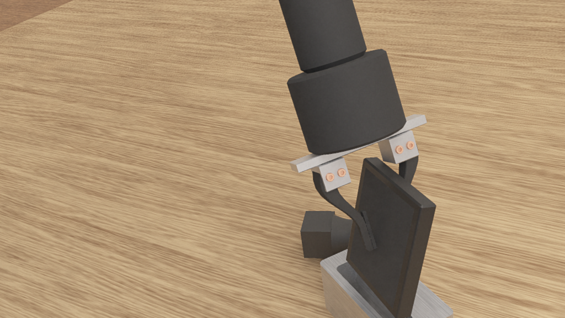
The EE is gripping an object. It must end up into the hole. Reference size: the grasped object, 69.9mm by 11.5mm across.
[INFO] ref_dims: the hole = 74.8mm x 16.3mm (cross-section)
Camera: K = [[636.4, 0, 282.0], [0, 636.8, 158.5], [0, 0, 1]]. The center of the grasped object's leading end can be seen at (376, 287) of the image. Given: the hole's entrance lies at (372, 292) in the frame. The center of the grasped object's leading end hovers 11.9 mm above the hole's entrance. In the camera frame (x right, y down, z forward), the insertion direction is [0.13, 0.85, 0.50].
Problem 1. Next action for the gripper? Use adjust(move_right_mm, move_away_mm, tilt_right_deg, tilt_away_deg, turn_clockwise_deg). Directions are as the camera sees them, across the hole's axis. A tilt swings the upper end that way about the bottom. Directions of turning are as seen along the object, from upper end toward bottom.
adjust(-2.7, 8.4, -13, -8, -5)
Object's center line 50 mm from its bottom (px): (389, 222)
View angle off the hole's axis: 47.1°
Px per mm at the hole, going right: 1.5
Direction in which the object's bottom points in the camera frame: [-0.11, 0.91, 0.39]
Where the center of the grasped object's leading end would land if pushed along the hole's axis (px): (377, 300)
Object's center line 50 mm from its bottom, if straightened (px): (371, 227)
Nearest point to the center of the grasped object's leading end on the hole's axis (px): (371, 279)
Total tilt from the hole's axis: 15.6°
